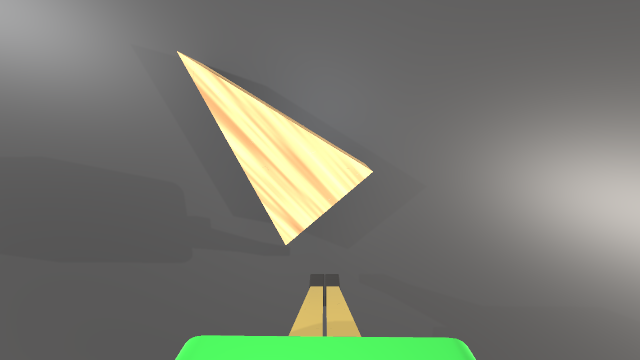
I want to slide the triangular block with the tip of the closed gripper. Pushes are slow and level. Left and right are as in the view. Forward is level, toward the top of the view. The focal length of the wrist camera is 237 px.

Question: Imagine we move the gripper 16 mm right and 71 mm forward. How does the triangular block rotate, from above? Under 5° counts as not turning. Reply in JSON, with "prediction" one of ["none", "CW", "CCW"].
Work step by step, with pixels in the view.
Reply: The push goes from (324, 278) to (351, 174).
In the view, it goes mostly up.
The center of mass is at (285, 158).
The push's line passes right of the center of mass.
Pushing up, right of the center of mass, turns it counterclockwise.
Answer: {"prediction": "CCW"}
